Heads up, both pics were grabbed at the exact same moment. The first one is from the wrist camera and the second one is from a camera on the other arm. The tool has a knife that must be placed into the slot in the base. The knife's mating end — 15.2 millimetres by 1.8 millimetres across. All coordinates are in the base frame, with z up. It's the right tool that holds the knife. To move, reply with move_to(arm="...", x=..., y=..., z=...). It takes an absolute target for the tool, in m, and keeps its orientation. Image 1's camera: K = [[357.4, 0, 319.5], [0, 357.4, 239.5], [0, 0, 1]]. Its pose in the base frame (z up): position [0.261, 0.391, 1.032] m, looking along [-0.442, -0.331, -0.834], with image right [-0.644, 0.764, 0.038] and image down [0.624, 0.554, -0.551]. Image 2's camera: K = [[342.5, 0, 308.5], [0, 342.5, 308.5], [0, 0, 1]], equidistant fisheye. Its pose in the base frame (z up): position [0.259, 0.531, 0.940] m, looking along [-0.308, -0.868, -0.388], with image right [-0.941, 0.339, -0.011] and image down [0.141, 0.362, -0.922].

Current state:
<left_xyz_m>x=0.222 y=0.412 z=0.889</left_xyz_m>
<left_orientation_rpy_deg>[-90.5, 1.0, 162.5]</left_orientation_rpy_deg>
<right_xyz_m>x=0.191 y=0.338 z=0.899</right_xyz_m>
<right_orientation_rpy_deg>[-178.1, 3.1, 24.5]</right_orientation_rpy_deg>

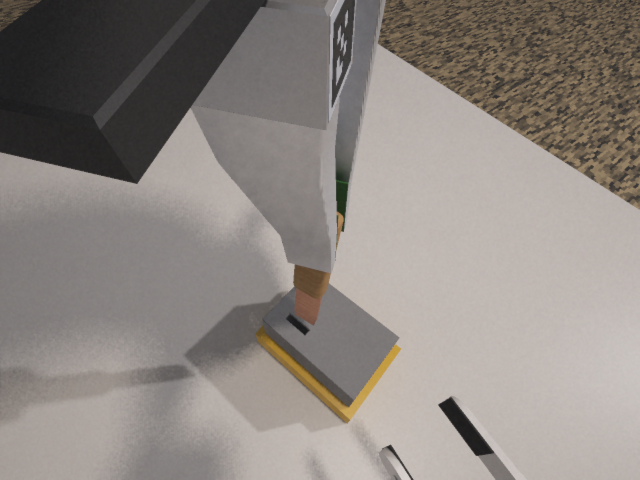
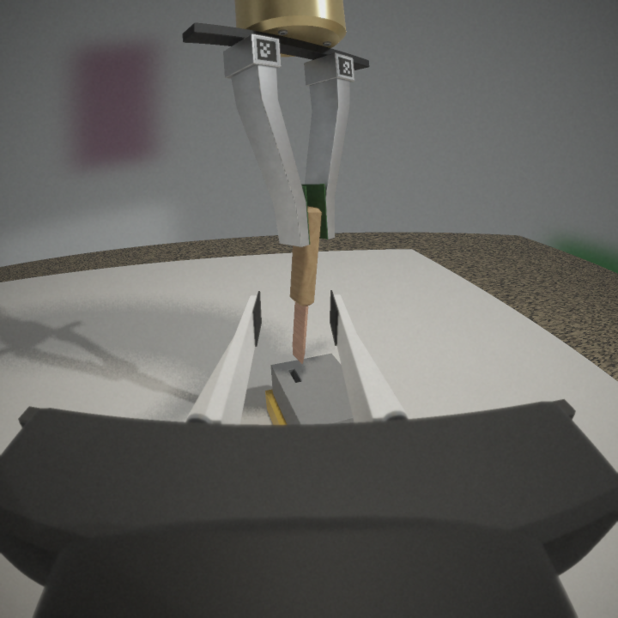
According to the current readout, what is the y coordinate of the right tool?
0.338
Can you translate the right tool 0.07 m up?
move_to(arm="right", x=0.191, y=0.338, z=0.969)
